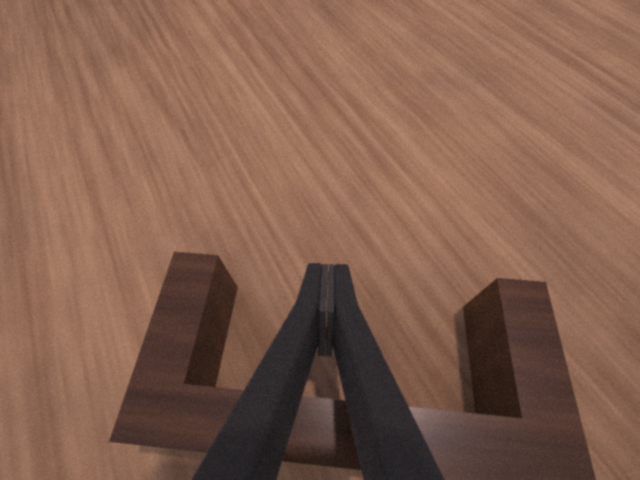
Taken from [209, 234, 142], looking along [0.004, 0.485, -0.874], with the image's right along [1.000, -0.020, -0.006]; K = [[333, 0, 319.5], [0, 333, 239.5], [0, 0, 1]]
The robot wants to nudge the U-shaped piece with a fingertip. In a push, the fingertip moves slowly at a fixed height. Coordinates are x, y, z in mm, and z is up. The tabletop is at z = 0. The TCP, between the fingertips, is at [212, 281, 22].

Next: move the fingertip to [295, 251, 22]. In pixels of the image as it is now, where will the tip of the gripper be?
[572, 361]

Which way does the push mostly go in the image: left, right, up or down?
right

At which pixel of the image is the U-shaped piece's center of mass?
[345, 392]

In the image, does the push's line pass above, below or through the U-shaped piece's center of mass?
Above it

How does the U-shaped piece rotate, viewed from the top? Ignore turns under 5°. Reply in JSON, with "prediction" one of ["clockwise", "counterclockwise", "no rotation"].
{"prediction": "clockwise"}
